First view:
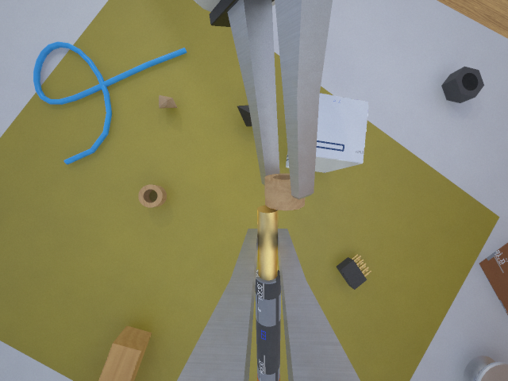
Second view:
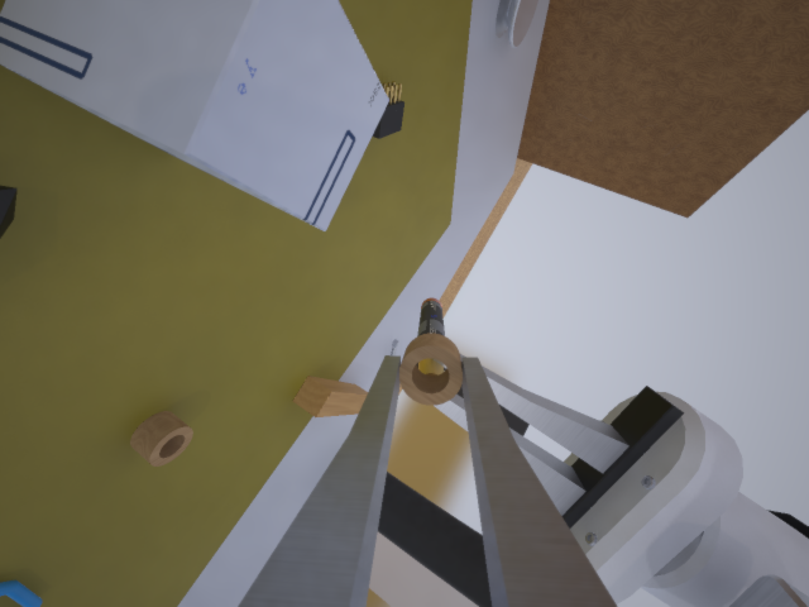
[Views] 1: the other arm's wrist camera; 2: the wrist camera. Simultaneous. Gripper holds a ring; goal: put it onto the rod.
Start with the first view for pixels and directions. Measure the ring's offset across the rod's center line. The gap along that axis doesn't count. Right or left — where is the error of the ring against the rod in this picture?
Right

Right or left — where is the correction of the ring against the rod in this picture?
Left

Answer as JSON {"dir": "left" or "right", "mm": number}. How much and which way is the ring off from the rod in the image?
{"dir": "right", "mm": 9.4}

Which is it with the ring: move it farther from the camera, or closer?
Move it closer to the camera, 6.4 mm.

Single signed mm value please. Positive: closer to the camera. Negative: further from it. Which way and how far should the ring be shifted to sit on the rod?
6.4

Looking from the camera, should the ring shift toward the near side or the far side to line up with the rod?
Near side
